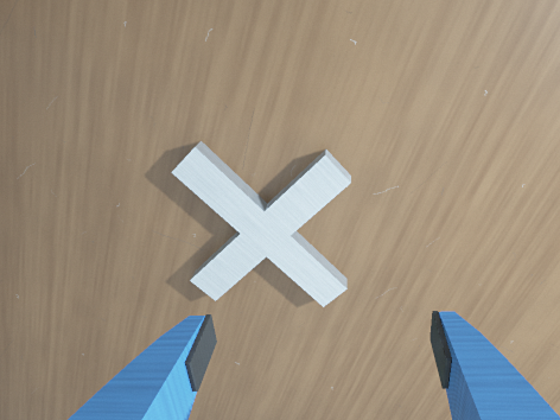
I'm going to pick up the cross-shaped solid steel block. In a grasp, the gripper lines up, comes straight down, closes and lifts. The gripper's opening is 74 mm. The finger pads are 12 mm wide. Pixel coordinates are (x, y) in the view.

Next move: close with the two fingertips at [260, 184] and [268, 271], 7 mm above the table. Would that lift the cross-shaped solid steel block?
Yes
